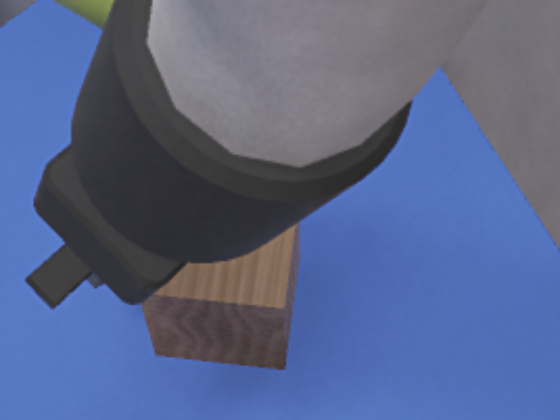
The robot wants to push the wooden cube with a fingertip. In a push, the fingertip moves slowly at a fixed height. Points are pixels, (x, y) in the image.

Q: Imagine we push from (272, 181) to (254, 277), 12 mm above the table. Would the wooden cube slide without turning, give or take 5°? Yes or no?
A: No
